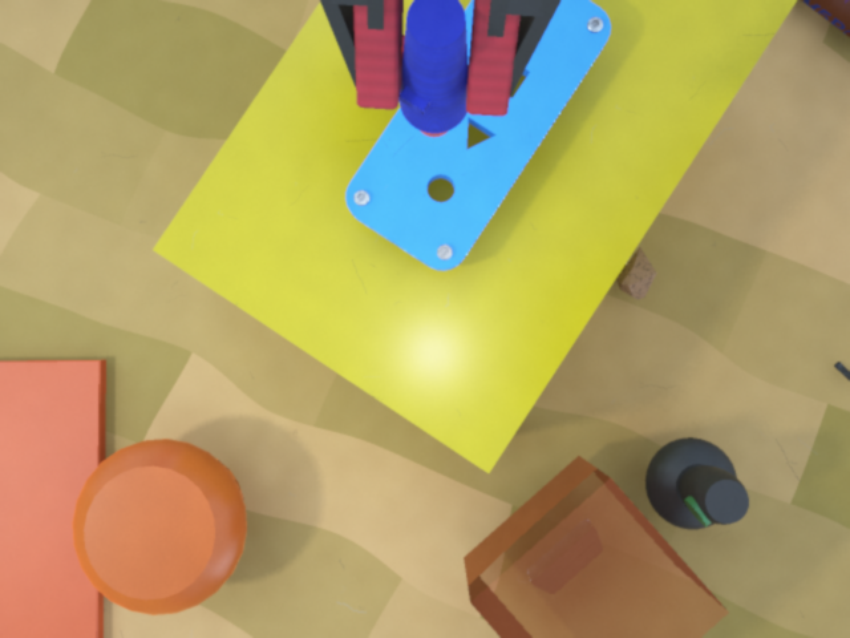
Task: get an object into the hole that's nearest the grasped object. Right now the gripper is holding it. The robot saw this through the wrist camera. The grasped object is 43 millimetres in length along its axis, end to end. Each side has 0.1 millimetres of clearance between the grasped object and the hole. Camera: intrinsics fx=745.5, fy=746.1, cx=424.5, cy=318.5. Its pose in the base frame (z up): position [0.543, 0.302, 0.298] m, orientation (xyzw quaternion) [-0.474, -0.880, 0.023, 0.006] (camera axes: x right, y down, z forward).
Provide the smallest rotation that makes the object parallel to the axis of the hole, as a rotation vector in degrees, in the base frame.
[-1, 3, 0]
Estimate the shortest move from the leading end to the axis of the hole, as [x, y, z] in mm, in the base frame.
[0.2, 2.5, 0.0]
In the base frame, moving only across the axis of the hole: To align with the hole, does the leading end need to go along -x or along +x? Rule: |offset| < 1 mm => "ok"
ok
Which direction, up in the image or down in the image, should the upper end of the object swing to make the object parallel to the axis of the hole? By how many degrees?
Down, 3°
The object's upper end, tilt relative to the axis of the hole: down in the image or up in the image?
Up
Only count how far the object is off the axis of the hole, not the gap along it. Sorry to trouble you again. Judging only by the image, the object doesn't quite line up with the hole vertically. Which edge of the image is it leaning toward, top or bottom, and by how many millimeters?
Top, 2 mm
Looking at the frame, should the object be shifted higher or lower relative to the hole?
Lower
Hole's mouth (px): [440, 188]
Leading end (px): [434, 119]
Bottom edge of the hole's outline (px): [440, 202]
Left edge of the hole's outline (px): [426, 188]
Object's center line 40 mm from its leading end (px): [436, 28]
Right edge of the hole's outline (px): [455, 188]
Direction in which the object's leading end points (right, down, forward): [0.01, 0.09, 1.00]
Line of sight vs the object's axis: 20°
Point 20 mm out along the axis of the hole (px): [441, 171]
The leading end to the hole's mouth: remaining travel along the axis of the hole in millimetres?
Hard to tell when looking along the axis: about 54 to 77 mm. A look from the side would help.
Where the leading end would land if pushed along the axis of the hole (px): [434, 183]
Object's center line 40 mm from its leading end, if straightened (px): [434, 40]
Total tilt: 3°
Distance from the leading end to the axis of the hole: 3 mm
